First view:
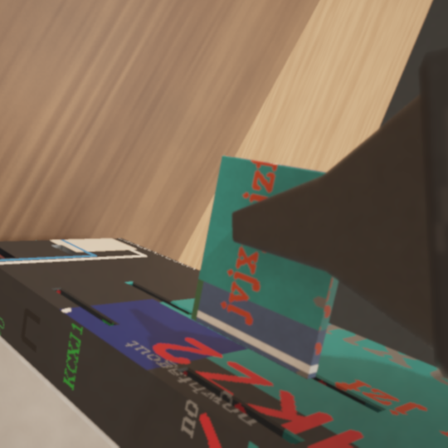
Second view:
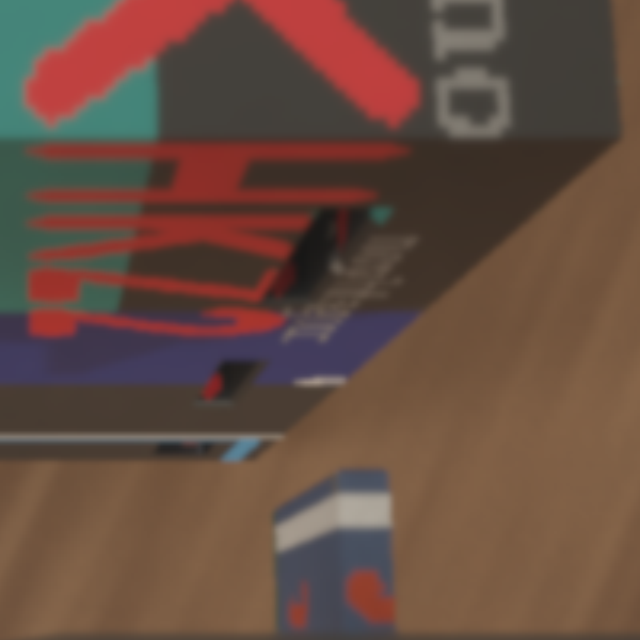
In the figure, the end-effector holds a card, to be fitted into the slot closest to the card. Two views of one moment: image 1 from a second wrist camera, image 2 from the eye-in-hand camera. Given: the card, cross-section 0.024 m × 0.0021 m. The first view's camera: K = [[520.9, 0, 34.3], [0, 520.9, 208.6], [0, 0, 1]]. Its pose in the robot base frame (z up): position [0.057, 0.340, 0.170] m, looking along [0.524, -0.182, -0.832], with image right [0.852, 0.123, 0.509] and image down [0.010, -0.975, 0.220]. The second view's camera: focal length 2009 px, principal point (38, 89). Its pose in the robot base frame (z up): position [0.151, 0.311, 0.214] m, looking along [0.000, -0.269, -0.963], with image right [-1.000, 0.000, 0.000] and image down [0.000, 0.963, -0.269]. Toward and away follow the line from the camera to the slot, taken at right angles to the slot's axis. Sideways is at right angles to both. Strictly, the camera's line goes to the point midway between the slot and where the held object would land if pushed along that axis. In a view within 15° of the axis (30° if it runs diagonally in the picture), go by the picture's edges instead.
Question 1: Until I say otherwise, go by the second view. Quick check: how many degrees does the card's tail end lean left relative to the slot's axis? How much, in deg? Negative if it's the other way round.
0

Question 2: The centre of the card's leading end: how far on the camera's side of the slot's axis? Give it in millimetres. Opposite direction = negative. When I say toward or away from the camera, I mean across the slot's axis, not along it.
0.0
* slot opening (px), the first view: (234, 401)
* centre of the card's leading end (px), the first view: (246, 345)
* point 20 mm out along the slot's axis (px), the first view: (256, 296)
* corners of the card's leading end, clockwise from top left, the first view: (190, 319), (198, 317), (315, 377), (307, 380)
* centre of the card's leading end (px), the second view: (323, 490)
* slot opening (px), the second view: (316, 263)
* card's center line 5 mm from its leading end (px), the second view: (327, 600)
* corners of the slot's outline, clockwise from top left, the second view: (325, 209), (382, 209), (308, 304), (263, 304)
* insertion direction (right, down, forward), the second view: [0.00, -0.96, 0.27]
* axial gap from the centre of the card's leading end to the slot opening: 10.8 mm
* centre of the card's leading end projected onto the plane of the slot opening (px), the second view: (314, 263)
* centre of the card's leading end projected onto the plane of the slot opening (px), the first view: (234, 401)
